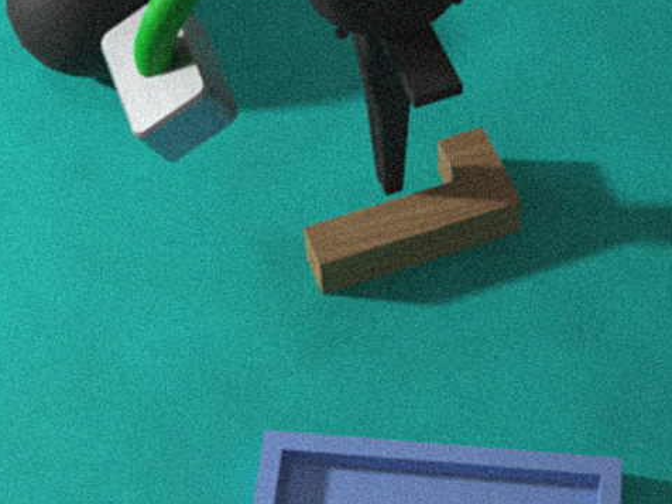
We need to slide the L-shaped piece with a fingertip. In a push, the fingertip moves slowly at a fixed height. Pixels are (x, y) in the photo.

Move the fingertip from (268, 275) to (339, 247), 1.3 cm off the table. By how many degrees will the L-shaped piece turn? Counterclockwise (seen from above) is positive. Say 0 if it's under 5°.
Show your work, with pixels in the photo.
In the photo, it goes mostly right.
The center of mass is at (424, 217).
The push's line passes through the center of mass.
Pushing right, through the center of mass, slides it with almost no turn.
Answer: 0
